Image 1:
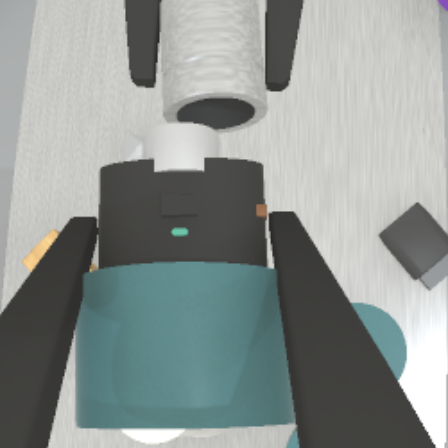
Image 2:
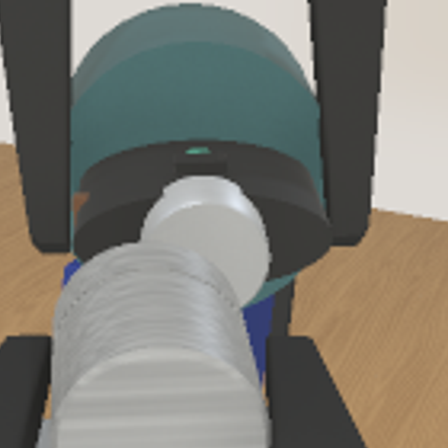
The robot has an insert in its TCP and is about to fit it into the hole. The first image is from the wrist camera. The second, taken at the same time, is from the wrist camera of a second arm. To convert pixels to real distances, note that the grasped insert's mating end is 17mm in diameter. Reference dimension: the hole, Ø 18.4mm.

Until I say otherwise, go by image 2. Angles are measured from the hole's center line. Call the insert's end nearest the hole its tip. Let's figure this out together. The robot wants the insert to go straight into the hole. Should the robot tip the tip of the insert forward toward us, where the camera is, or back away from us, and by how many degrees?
Back away from us, 2 degrees.
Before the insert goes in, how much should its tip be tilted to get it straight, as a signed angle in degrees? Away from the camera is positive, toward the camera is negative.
+2°
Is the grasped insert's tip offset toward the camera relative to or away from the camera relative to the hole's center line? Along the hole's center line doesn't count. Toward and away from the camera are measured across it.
Toward
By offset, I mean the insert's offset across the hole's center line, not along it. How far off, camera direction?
4.7 mm too close to the camera.
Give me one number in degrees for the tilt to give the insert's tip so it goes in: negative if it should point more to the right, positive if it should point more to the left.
-2°
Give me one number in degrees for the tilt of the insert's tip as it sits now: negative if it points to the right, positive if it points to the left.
+2°
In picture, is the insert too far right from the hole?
Yes
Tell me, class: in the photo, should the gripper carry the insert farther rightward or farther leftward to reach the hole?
It should carry it farther leftward.
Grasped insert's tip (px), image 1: [180, 135]
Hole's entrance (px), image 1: [215, 114]
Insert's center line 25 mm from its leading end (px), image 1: [182, 246]
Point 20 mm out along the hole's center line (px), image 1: [221, 196]
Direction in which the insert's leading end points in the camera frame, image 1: [-0.04, -0.94, 0.34]
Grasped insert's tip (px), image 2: [205, 261]
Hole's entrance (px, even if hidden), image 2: [147, 328]
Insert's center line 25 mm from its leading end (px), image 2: [198, 199]
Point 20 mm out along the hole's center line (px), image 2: [140, 265]
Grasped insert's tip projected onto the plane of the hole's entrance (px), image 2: [210, 284]
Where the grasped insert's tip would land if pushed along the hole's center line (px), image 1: [179, 106]
